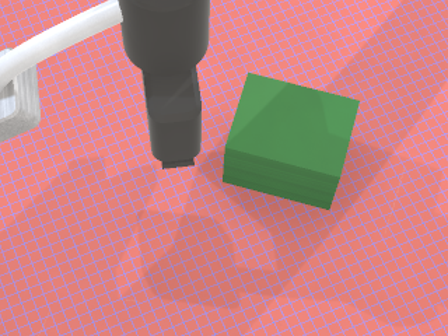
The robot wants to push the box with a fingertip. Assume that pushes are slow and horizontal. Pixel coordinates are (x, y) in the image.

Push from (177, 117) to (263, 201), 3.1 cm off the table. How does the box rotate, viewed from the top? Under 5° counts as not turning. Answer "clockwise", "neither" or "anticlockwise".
anticlockwise
